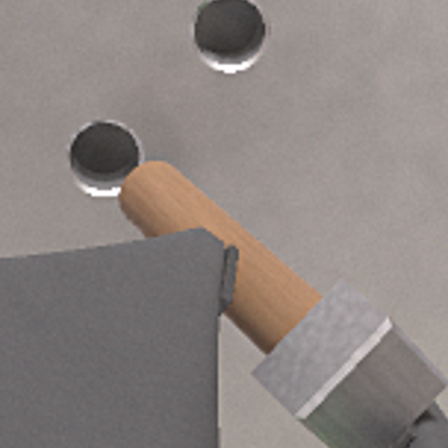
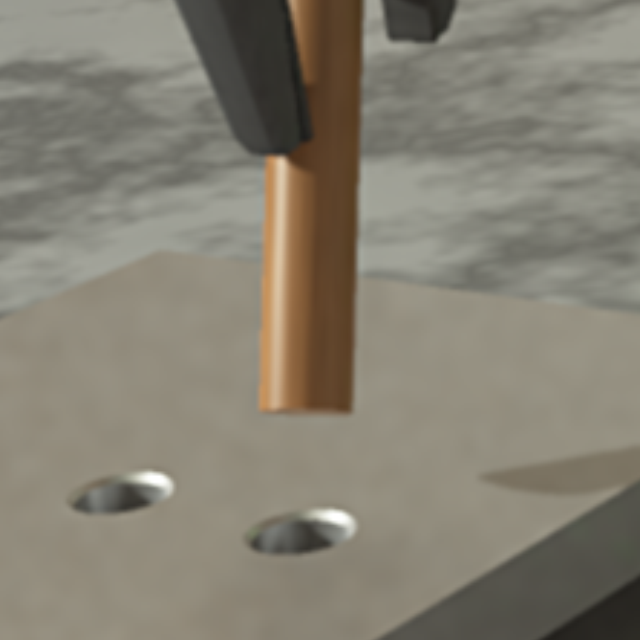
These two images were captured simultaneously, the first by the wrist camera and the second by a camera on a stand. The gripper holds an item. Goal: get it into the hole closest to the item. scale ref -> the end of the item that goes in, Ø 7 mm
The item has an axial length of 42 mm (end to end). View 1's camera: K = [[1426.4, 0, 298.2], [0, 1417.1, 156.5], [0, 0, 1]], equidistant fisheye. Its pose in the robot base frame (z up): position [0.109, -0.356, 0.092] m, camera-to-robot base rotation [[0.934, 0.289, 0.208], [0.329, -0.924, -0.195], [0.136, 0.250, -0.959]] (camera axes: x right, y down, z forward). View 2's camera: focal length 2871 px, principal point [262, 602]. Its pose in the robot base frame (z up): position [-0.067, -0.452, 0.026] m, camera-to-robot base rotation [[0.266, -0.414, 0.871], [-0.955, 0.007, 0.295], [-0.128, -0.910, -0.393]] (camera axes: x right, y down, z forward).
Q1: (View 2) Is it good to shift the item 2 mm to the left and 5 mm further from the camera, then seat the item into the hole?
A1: Not yet. That move goes the wrong way. Swing the item's tail end 9° to the left and 24° nearer to the camera, pivoting on its tip. Shift the item 2 mm to the left and 5 mm nearer to the camera. Then push it straight in.
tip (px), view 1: [150, 192]
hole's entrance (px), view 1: [104, 158]
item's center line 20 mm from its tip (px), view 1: [245, 280]
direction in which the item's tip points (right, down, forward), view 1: [-0.51, -0.38, 0.77]
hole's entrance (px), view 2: [299, 532]
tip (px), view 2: [306, 412]
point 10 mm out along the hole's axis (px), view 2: [282, 405]
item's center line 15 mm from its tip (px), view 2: [311, 209]
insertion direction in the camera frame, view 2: [0.13, 0.91, 0.39]
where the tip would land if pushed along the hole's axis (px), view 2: [318, 506]
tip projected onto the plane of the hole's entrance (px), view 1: [147, 173]

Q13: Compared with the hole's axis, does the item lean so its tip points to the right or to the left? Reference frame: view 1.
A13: left
